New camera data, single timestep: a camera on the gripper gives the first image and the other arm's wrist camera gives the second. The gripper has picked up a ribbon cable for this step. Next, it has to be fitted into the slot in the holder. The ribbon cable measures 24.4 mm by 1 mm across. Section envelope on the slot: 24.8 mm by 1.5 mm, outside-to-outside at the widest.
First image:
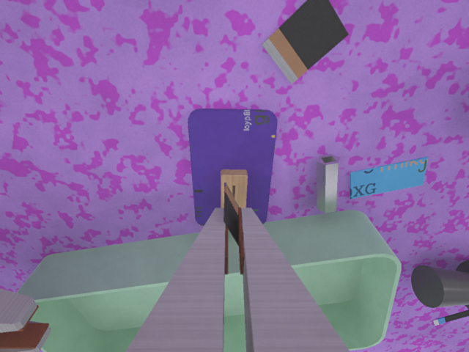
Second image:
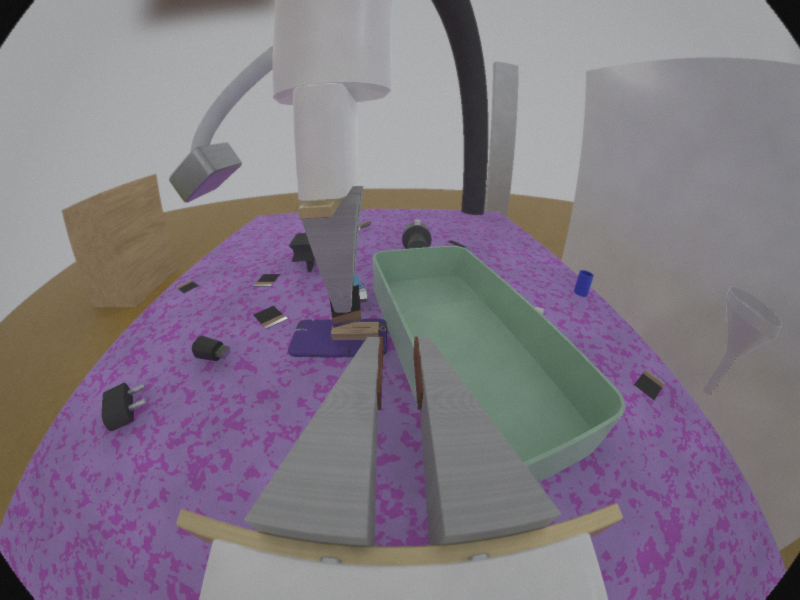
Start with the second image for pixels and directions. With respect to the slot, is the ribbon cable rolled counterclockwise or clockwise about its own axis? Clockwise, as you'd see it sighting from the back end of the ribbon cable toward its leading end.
counterclockwise
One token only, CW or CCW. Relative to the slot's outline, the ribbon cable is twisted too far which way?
CCW
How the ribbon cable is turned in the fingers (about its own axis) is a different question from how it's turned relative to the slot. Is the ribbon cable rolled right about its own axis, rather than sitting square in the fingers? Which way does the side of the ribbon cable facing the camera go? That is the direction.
yes
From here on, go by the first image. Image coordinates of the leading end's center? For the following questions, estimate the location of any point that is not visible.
(233, 198)
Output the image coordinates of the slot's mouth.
(233, 202)
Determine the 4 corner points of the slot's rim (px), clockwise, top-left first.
(232, 185), (235, 185), (234, 218), (232, 218)
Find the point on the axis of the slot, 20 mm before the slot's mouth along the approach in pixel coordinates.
(234, 224)
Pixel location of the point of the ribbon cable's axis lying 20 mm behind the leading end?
(234, 220)
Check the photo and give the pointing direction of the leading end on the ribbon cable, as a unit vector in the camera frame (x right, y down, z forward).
[-0.02, -0.51, 0.86]
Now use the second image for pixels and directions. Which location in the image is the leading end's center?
(347, 323)
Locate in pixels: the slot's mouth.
(355, 327)
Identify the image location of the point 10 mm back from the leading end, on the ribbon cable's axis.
(346, 313)
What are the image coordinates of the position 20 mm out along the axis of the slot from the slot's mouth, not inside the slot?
(353, 306)
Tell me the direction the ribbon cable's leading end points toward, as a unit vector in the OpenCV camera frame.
[-0.01, 0.86, 0.51]
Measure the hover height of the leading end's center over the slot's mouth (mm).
3.9
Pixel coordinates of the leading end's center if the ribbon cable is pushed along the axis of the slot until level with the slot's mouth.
(348, 327)
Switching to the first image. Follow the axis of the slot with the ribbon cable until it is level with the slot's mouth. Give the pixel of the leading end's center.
(233, 194)
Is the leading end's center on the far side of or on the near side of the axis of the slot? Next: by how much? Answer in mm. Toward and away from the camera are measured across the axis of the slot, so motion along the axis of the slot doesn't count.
6.0 mm to the near side
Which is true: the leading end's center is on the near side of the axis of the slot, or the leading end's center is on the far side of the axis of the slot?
near side
